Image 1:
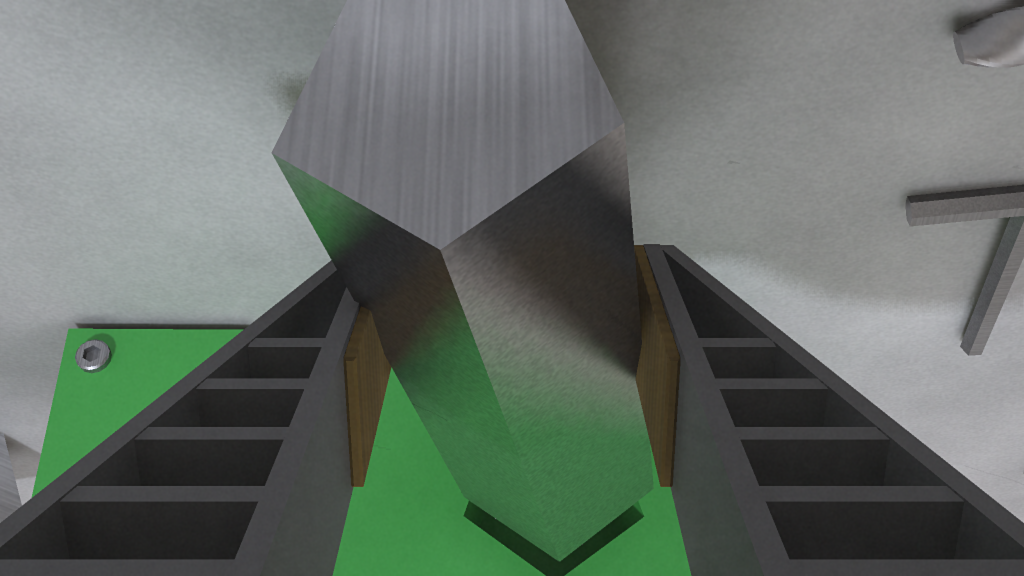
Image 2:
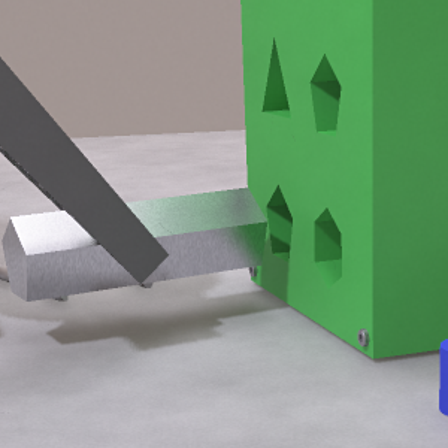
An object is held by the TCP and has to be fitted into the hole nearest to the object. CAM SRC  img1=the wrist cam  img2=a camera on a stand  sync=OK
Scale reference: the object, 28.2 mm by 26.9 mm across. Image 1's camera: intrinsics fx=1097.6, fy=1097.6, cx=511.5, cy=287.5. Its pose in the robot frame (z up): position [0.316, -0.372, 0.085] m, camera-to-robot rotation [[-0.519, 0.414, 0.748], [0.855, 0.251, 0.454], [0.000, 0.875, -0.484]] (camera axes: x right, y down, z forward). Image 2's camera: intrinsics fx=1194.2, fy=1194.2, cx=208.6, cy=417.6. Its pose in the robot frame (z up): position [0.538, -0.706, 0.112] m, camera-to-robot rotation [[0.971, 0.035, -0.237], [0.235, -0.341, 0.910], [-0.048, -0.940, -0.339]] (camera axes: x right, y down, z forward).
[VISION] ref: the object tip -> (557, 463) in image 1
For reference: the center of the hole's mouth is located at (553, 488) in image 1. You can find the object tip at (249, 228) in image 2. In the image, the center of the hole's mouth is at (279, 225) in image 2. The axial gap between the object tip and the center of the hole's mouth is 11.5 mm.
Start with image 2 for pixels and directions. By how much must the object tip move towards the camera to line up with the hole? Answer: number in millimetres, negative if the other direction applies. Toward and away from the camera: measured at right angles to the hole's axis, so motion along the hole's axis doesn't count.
0.0

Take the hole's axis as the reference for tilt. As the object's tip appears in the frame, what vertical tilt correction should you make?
Tip tilted down

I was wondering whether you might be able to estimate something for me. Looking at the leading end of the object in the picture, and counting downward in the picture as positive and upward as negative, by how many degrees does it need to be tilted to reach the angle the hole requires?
+2°

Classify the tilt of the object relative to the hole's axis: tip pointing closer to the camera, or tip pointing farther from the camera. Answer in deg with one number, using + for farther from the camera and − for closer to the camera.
9

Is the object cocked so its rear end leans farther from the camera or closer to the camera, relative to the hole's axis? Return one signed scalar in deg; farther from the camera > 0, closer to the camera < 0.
-9

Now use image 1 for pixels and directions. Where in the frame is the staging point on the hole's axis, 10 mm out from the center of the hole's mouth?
(556, 466)

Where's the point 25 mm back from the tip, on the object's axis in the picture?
(537, 398)

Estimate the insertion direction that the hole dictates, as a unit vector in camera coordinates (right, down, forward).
[-0.01, 0.48, 0.88]

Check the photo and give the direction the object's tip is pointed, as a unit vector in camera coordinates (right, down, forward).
[0.14, 0.48, 0.87]

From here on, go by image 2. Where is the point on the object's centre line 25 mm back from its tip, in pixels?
(186, 237)

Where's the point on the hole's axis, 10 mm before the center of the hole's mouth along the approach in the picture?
(253, 228)

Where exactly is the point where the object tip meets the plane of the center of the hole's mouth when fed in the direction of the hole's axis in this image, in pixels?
(279, 225)

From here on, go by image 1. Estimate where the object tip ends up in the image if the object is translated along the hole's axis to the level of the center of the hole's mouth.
(553, 488)

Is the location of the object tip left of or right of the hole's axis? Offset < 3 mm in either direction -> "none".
none
